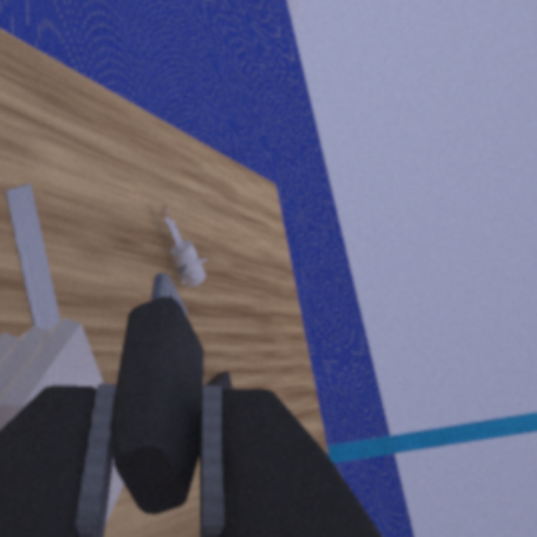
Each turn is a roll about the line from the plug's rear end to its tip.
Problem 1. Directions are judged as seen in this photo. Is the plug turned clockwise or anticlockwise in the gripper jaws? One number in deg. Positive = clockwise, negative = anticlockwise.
-25.6
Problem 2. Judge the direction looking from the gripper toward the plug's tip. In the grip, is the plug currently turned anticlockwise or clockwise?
anticlockwise
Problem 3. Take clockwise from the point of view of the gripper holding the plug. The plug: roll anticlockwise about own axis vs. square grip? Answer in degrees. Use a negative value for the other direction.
+25.6
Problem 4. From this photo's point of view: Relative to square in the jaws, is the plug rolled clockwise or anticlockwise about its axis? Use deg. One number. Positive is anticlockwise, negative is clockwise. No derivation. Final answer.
+25.6
